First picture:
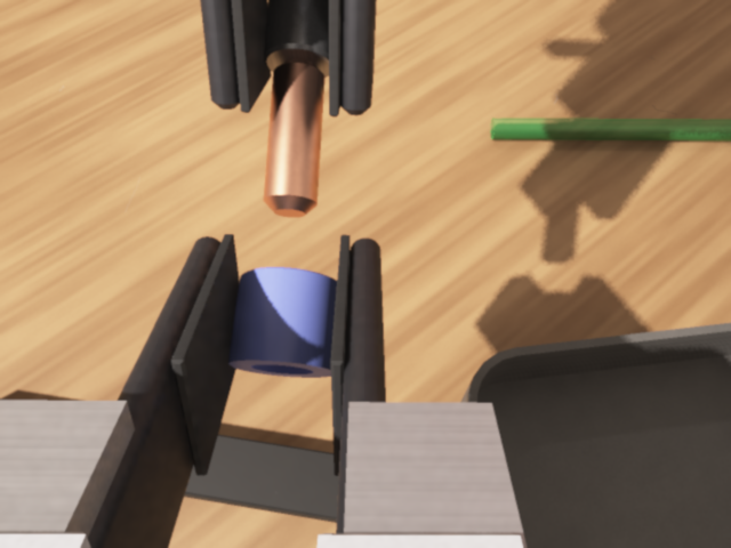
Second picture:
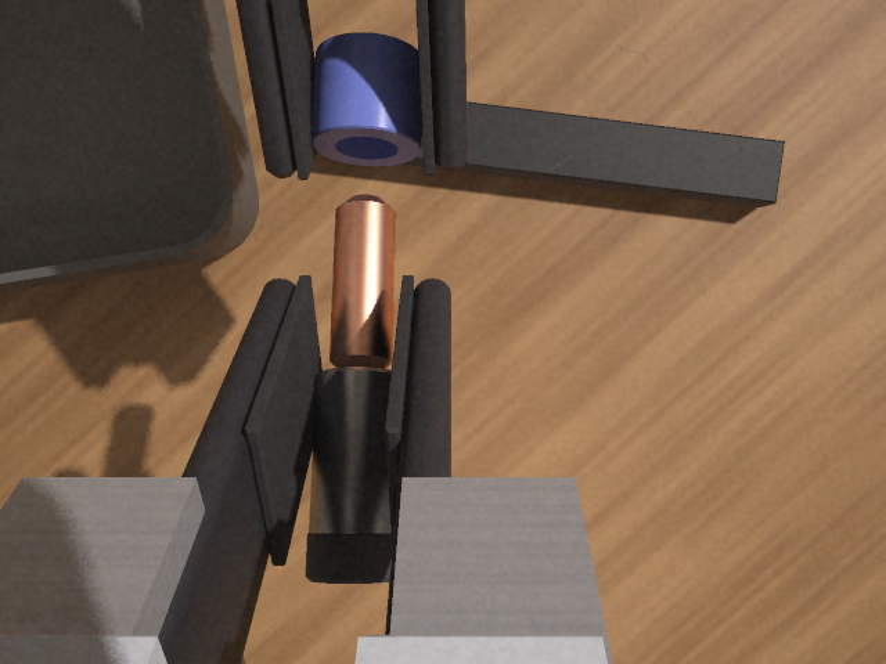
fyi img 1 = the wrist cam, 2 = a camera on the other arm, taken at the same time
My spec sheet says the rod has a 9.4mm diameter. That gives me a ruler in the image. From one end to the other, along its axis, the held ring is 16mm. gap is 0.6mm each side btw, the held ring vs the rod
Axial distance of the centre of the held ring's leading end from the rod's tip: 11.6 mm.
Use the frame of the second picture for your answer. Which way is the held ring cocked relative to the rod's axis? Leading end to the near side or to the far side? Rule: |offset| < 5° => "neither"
far side

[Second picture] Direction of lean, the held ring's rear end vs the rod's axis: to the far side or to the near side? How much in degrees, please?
8° to the near side

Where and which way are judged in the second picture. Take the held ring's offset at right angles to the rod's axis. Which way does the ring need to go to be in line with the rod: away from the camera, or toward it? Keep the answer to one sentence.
It needs to go toward the camera.

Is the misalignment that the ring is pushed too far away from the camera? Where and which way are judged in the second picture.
Yes
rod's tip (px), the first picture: [289, 213]
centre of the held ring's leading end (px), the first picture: [292, 282]
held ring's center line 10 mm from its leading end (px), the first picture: [286, 337]
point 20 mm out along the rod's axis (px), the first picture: [281, 328]
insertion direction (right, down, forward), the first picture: [0.04, -0.99, 0.16]
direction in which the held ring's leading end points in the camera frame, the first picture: [0.07, -0.95, 0.30]
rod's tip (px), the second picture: [366, 201]
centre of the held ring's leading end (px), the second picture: [366, 148]
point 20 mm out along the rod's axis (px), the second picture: [369, 89]
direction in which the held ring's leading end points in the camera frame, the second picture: [-0.03, 0.99, -0.11]
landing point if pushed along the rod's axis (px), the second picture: [364, 212]
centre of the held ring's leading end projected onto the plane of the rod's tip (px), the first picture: [296, 220]
